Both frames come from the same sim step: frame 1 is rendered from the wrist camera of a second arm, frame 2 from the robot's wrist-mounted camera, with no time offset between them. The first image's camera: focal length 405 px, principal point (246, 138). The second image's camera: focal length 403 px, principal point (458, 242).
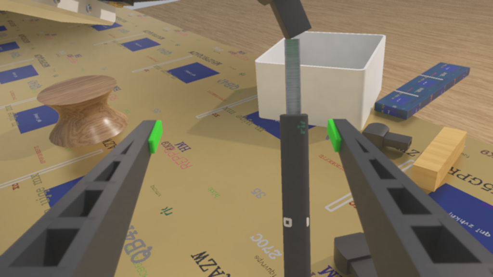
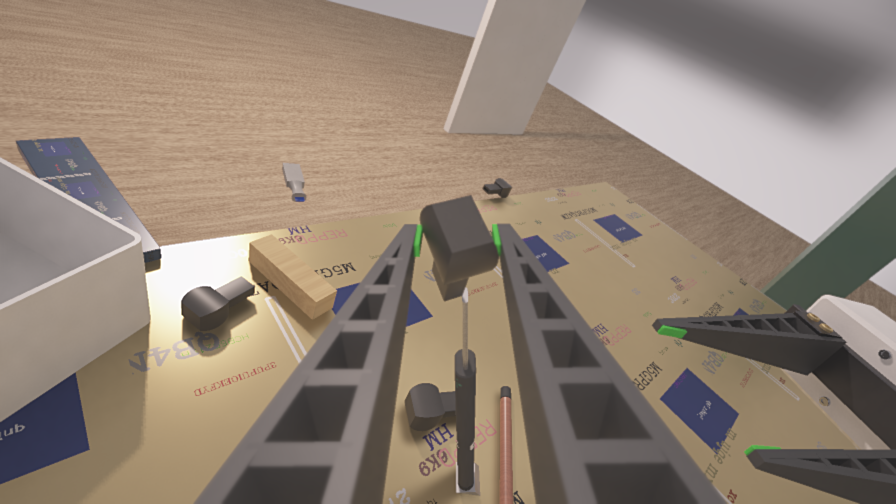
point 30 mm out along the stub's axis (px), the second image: (464, 229)
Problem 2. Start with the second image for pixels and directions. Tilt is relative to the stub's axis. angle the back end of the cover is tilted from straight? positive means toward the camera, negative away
+23°
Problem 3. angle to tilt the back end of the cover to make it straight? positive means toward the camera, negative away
-23°
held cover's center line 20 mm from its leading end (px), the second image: (453, 257)
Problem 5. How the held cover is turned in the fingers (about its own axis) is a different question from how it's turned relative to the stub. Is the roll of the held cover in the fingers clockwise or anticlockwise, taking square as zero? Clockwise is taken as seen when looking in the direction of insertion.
anticlockwise
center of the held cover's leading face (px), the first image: (298, 34)
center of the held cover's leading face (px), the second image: (447, 282)
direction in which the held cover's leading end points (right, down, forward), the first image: [0.43, 0.87, 0.23]
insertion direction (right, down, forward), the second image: [0.01, 0.80, 0.59]
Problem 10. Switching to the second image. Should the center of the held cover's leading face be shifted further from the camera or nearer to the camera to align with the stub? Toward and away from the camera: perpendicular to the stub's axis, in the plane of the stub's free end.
nearer
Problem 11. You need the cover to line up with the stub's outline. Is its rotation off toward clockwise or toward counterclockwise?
It's off toward counterclockwise.
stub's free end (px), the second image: (464, 294)
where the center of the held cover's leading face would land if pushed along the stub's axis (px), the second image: (447, 288)
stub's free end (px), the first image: (292, 39)
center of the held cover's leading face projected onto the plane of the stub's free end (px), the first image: (298, 39)
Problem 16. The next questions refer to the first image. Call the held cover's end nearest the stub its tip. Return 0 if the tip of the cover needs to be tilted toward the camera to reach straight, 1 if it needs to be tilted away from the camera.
0
